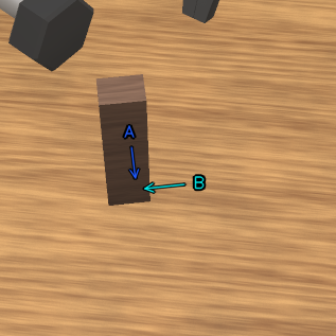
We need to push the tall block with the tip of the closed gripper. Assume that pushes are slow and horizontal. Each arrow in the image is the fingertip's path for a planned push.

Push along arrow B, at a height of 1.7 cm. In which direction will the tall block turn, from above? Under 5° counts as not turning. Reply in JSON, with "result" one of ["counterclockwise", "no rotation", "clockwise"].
{"result": "clockwise"}
